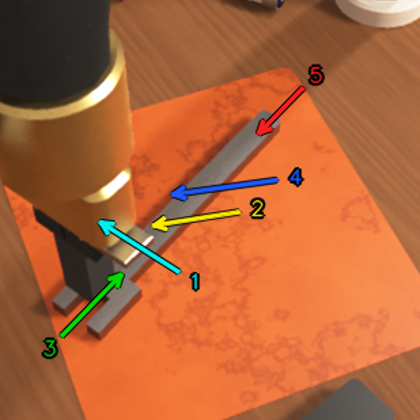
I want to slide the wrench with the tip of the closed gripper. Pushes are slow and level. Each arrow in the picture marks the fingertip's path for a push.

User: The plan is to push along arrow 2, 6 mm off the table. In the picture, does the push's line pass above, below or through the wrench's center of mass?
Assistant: Through it

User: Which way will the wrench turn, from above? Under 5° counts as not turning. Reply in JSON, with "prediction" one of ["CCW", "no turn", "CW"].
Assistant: {"prediction": "no turn"}
